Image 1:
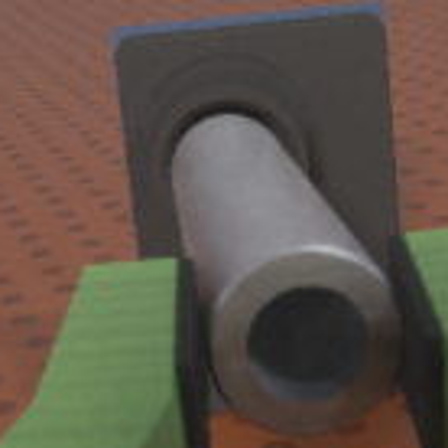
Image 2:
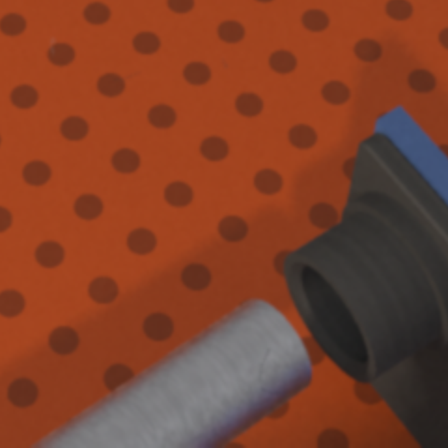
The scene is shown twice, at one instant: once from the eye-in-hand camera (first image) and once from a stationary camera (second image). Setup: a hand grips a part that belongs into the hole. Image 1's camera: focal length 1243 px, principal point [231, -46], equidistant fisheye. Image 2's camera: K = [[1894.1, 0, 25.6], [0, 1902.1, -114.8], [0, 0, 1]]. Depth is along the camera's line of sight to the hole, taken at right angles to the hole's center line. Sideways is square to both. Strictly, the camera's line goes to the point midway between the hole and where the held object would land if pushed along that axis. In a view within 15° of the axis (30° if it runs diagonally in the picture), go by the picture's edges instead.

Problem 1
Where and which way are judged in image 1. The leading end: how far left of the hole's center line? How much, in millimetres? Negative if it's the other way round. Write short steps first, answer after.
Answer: Leading end at [228, 171], hole at [229, 165]
Gap along the axis ≈ 11.4 mm
Pushed straight in, it lands at [226, 150]
Its miss has a component of 2.0 px left
Scale that way ≈ 6.16 px/mm
Offset = 2.0 / 6.16 = 0.3 mm
Final answer: 0.3
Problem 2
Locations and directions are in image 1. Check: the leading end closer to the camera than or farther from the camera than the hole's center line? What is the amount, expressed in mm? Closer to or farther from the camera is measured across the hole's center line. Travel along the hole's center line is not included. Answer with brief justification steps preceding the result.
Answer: Image 1: leading end at [228, 171], hole at [229, 165]
Image 2: leading end at [276, 344], hole at [328, 318]
Let g be the gap along the axis, d the offset away from image 1's camera, and s the offset to the right in image 1
s ≈ -0.3 mm
In image 1 it looks 0.9 mm out along the axis: 0.29 g + 0.96 d = 0.9
In image 2 it looks 10.0 mm out along the axis: 0.94 g + 0.32 d - 0.1 s = 10.0
Solving: g = 11.5 mm, d = -2.5 mm
Final answer: Closer, 2.5 mm
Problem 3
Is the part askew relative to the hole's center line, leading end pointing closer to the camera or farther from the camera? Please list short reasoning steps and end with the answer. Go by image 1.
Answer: If it were straight, the part would be seen about 17° from end-on
It's seen about 11° from end-on
Its rear end leans 17 - 11 = 6° closer to the camera, so its leading end points farther from the camera
Final answer: Farther
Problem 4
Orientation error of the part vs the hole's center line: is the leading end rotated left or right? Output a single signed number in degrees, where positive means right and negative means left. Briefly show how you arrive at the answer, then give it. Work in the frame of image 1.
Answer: Leading end at [228, 171]
50 mm back along its center line: [263, 247]
If it were straight, that would be at [238, 300]
The difference has a component of 28.9 px right
At about 8.76 px/mm, that's 28.9 / 8.76 = 3.3 mm
Its rear end leans asin(3.3 / 50) = 4° that way, so its leading end points left
Final answer: -4
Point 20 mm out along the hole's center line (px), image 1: [233, 205]
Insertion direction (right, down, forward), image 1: [-0.02, -0.13, 0.99]
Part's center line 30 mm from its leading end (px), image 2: [143, 436]
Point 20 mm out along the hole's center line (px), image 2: [237, 377]
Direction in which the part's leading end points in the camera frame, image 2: [0.80, -0.40, 0.44]
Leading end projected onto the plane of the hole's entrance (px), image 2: [329, 310]
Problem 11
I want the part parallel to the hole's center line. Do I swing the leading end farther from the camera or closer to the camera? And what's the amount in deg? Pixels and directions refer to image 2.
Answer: Closer, 8°
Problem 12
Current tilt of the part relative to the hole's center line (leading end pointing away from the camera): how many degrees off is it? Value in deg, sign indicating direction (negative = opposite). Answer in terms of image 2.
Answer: 8
